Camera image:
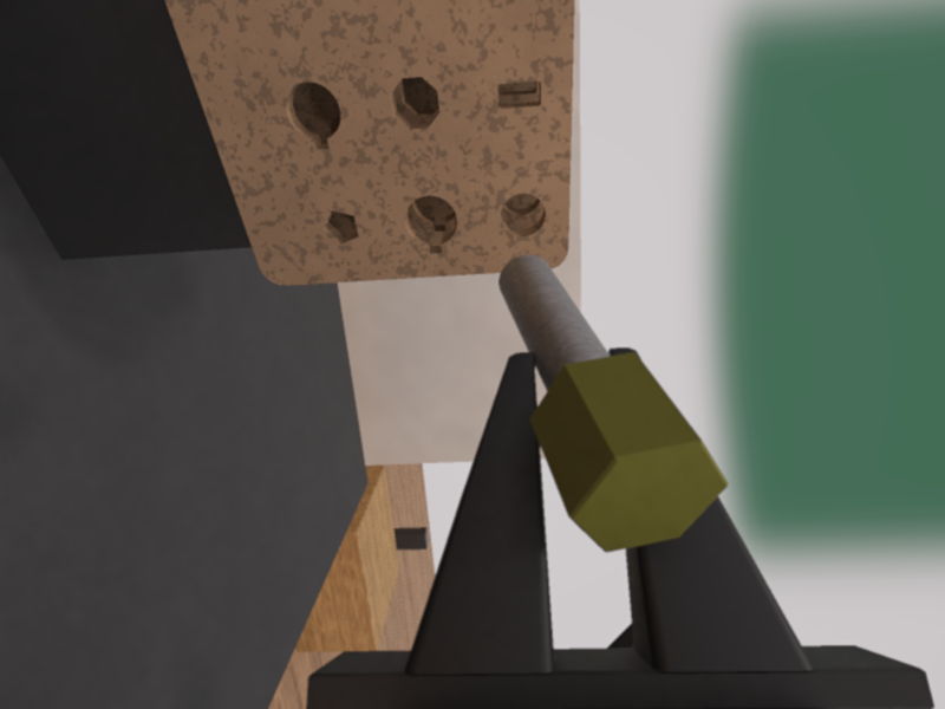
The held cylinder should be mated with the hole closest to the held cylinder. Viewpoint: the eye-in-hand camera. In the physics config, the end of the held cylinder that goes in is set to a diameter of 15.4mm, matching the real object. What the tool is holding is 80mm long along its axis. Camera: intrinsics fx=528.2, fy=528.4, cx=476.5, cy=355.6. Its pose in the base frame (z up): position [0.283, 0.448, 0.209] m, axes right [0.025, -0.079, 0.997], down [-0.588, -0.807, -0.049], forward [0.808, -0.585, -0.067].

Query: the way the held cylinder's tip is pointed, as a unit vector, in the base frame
[0.98, 0.00, -0.21]
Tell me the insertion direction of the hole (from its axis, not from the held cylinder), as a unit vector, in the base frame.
[1.00, 0.00, 0.00]
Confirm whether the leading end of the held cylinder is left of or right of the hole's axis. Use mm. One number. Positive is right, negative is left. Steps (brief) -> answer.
Tip at (525, 279), hole at (523, 215)
Gap along the axis ≈ 44.0 mm
Pushed straight in, it lands at (519, 220)
Its miss has a component of 4.5 px left
Scale that way ≈ 2.88 px/mm
Offset = 4.5 / 2.88 = 1.6 mm
Final answer: -1.6
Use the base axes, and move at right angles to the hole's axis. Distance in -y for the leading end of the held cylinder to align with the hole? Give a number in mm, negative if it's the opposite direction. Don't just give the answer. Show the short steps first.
Move right ≈ 1.6 mm, along [0.00, 0.08, 1.00]
Move away from the camera ≈ -1.6 mm, along [0.00, -1.00, 0.08]
y: 1.6 × 0.08 + -1.6 × -1.0 = 1.7 mm
Final answer: -1.7
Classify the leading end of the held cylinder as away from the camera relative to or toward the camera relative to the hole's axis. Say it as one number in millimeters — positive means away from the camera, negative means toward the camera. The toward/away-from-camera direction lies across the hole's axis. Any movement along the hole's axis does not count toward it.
1.6
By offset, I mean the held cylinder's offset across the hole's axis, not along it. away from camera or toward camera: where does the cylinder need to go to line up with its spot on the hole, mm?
toward camera, 1.6 mm
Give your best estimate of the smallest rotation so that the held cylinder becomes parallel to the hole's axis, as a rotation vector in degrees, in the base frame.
[0, -12, 0]
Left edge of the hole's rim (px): (500, 218)
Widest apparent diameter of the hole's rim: 45 px
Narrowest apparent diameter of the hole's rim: 43 px
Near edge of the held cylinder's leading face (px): (522, 255)
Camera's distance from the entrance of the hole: 19.1 cm
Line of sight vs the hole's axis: 21 degrees
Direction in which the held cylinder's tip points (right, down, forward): [-0.18, -0.57, 0.80]
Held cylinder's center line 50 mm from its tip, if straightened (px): (536, 393)
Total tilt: 12 degrees
